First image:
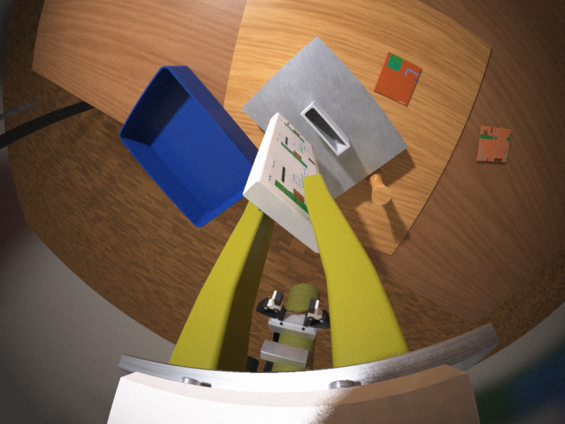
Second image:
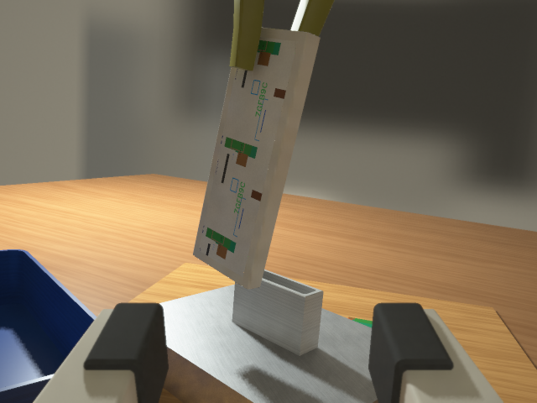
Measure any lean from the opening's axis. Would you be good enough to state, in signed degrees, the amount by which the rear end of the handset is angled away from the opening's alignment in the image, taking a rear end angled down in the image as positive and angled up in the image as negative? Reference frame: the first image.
+4°

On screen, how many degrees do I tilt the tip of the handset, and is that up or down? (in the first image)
4°, down

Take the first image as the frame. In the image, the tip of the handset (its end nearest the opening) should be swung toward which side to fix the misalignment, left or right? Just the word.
right

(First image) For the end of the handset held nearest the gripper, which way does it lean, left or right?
right

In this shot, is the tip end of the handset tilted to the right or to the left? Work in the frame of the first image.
It's tilted to the left.

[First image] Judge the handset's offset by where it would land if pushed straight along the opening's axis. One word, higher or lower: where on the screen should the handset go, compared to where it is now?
higher

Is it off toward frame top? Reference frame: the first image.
No

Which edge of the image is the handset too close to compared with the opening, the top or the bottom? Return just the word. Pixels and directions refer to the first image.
bottom

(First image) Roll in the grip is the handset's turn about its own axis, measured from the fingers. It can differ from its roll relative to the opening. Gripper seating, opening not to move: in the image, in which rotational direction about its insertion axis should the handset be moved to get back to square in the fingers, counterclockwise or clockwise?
Clockwise

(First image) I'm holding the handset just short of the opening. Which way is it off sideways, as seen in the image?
Left.

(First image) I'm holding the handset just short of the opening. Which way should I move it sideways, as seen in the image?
Right.
